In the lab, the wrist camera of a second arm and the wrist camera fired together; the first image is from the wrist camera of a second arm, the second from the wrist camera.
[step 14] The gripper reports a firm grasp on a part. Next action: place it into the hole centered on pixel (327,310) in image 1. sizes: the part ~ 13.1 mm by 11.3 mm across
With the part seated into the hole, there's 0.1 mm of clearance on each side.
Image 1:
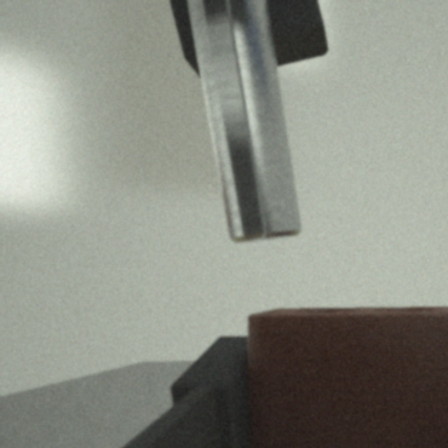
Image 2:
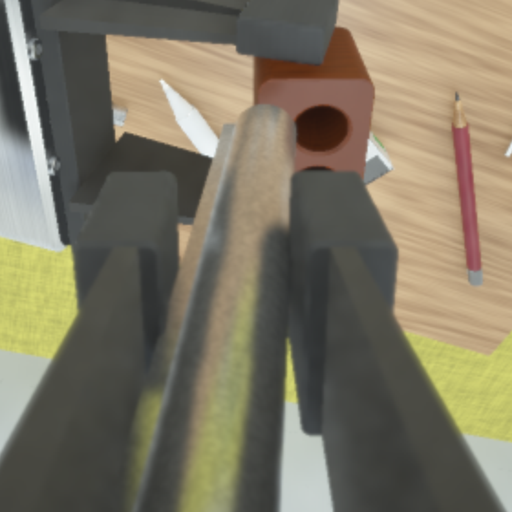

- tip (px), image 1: (267, 239)
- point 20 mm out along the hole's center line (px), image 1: (326, 205)
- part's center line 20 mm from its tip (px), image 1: (246, 109)
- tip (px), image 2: (265, 130)
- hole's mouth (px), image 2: (320, 131)
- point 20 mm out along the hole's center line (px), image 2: (336, 194)
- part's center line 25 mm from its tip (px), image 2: (253, 208)
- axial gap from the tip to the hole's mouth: 12 mm
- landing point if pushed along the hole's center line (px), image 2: (262, 97)
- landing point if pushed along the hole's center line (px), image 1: (268, 315)

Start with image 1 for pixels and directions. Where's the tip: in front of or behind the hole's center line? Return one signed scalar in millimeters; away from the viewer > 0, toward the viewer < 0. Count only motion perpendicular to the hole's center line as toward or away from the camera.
-11

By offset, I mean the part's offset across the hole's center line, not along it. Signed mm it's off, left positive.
10 mm

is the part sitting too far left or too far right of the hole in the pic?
too far left

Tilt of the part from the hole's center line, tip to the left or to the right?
right

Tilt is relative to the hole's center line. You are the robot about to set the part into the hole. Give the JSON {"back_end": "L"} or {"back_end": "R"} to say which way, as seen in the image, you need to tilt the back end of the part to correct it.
{"back_end": "R"}

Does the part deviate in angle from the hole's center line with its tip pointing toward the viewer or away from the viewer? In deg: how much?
6° away

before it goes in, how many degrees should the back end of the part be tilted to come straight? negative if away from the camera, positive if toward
-6°
